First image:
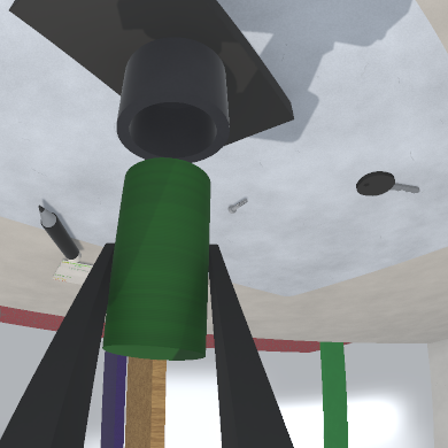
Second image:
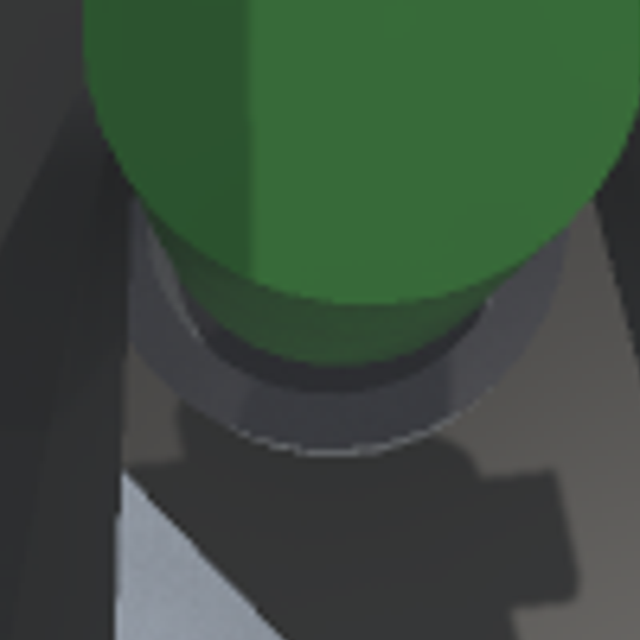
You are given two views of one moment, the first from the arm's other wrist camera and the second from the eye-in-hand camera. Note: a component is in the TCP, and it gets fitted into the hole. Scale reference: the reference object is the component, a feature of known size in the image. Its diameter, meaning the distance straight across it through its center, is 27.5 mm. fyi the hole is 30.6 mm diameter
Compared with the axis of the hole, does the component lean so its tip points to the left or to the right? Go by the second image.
Left
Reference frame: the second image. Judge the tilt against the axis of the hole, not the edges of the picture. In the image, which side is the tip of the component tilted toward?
Left
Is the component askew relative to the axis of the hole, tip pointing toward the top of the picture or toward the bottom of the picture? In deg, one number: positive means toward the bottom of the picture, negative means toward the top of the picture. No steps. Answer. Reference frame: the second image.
-0.4
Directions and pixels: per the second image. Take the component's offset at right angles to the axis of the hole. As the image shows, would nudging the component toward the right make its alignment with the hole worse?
Yes
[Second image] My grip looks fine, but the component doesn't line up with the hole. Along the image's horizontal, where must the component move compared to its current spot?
To the left of it.
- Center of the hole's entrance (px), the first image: (172, 132)
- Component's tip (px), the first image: (167, 183)
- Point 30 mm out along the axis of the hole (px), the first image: (169, 206)
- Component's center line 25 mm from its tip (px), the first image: (161, 256)
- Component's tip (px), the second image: (339, 178)
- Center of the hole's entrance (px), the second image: (330, 211)
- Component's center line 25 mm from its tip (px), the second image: (349, 120)
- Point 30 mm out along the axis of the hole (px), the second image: (322, 154)
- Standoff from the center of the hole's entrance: 21.8 mm
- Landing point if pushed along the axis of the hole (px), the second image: (342, 217)
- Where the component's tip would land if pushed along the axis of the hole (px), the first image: (169, 131)
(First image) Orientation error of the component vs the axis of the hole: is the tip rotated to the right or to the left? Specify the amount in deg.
Right, 2.1°
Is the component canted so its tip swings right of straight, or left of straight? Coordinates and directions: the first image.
Right
